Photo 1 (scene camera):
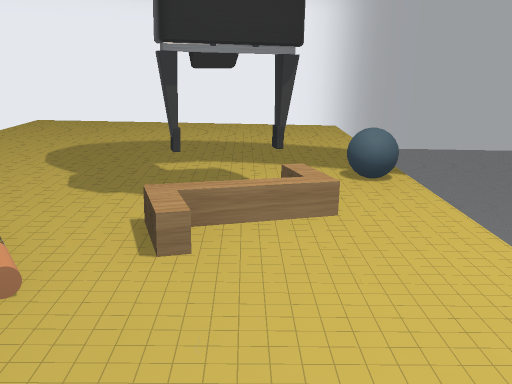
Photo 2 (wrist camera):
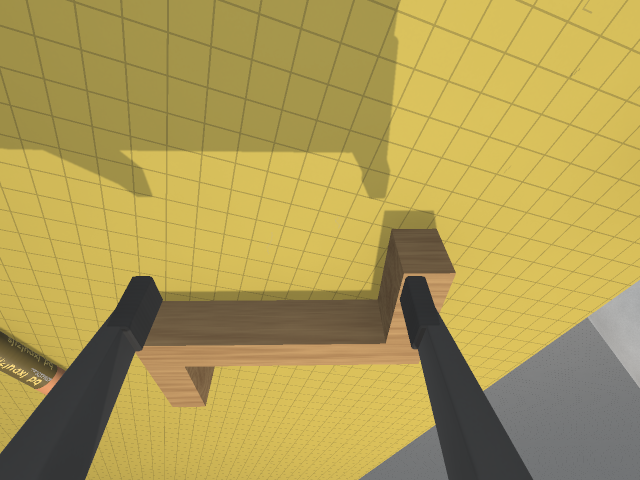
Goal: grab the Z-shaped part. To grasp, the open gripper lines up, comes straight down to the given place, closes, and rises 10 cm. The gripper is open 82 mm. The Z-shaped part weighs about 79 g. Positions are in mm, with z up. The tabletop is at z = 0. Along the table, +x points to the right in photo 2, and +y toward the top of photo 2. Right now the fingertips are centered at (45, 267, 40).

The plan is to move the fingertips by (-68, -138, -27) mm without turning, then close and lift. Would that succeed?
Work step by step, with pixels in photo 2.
Open fingertips: (135, 392) and (259, 391)
Their height above the table: 13 mm
Way in: clear.
Between the pads: nothing. They close 5 mm to the side of it.
Answer: No

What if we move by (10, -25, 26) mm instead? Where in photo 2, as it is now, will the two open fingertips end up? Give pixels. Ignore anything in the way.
(186, 397) and (435, 395)

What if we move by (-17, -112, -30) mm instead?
(204, 368) and (336, 367)
